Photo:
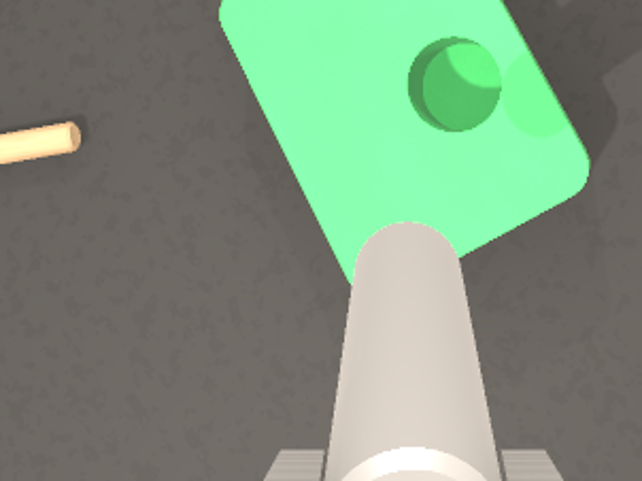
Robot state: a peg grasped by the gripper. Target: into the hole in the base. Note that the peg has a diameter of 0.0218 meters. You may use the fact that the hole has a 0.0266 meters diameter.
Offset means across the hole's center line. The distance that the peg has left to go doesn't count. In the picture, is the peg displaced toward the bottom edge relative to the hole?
Yes
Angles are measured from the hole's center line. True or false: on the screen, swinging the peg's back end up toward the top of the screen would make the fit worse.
False
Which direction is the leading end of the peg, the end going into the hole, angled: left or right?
left
